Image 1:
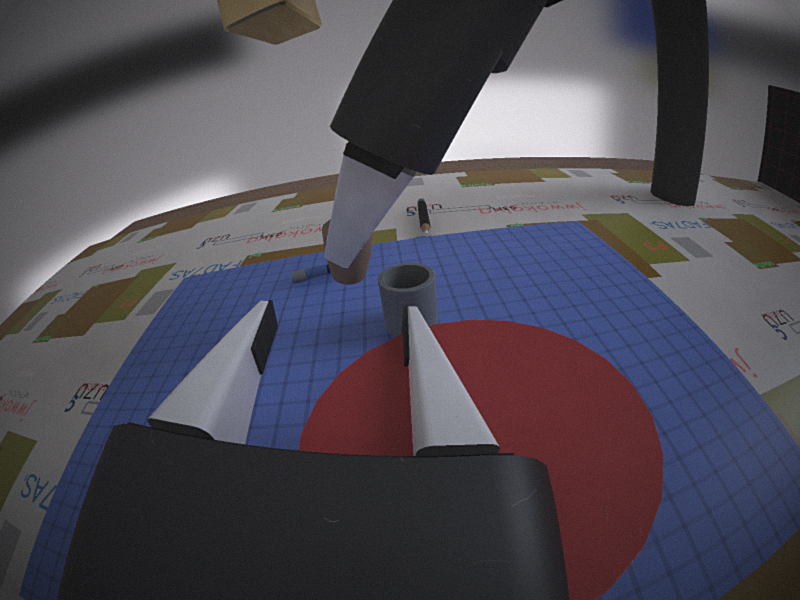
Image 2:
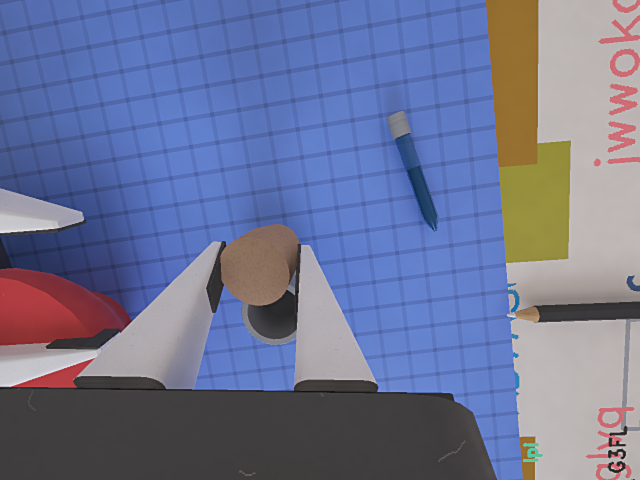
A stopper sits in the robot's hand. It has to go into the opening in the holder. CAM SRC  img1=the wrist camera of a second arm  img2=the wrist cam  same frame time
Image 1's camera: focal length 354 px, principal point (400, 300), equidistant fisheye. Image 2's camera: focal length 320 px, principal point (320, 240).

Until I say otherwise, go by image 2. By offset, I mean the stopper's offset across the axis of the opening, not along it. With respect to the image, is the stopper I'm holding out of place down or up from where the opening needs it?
up
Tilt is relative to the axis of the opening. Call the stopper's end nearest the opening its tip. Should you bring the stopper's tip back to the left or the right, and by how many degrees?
The left, 8°
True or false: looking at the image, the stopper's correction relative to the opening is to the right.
False
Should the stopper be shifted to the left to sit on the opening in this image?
Yes
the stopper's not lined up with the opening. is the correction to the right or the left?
to the left
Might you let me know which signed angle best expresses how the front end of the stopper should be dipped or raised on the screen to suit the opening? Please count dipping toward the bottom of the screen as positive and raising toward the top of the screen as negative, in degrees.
+11°
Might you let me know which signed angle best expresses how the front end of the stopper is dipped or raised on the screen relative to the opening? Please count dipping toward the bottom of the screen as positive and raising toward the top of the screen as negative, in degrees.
-11°
